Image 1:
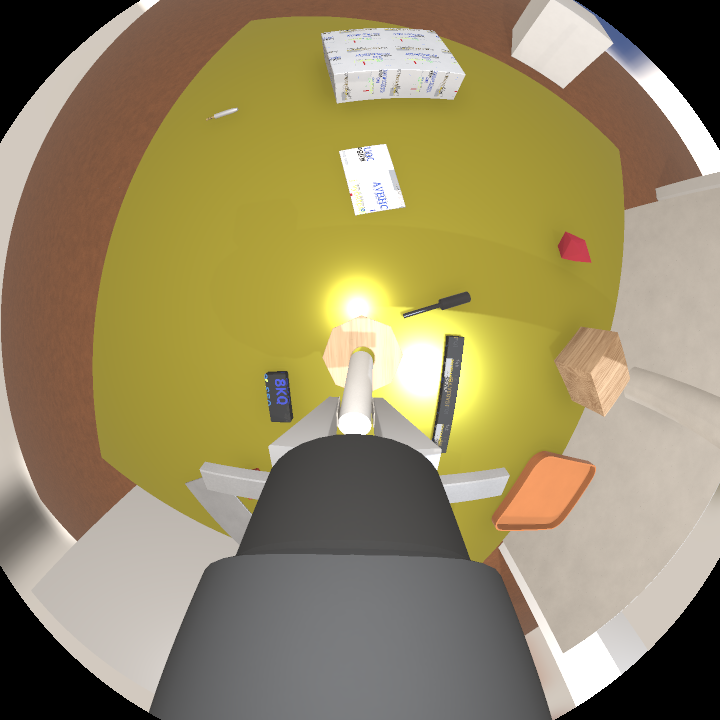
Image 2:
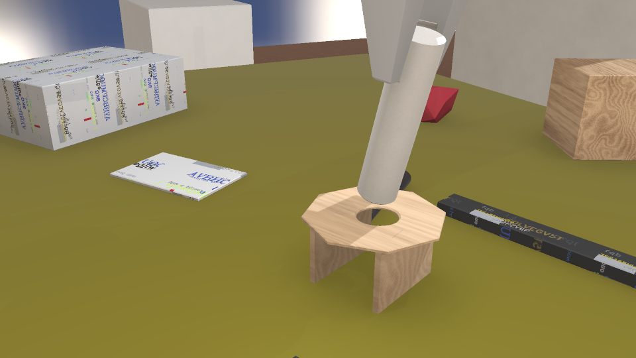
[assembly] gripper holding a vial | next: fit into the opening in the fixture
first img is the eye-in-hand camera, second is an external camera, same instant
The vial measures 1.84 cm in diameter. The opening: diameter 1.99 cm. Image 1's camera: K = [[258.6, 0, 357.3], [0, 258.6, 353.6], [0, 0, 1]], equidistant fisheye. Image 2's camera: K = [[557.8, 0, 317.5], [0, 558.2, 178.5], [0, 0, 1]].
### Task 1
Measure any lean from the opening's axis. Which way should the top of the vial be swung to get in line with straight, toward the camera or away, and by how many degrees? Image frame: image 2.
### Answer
Away from the camera, 12°
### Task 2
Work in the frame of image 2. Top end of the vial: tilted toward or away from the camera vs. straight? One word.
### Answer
toward
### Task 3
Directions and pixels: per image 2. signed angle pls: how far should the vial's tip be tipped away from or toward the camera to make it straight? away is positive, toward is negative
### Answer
-12°
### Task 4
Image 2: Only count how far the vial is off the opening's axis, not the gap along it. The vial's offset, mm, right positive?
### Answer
-1.0 mm
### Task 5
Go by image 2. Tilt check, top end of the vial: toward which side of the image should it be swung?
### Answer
Left
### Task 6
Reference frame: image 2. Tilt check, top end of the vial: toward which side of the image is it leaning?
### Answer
Right
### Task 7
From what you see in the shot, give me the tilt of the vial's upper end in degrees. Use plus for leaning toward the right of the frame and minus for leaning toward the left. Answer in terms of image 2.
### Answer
11°
